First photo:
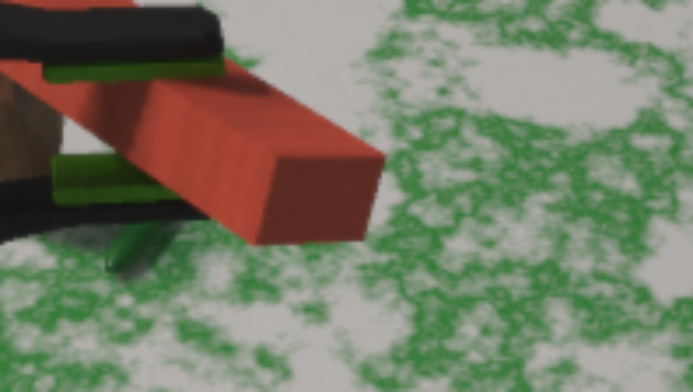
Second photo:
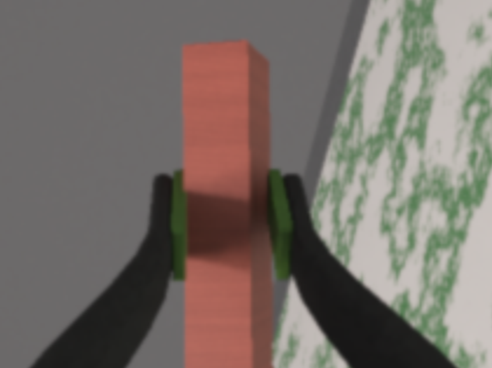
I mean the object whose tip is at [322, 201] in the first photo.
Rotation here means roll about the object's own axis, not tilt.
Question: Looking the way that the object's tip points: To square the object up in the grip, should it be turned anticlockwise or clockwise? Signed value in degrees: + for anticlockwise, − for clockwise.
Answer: -17.0
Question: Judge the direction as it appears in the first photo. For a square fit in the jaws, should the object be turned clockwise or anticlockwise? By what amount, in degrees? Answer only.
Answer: 17.0° anticlockwise
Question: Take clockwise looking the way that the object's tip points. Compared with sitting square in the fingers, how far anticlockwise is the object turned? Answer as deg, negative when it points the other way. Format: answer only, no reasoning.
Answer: 17.0
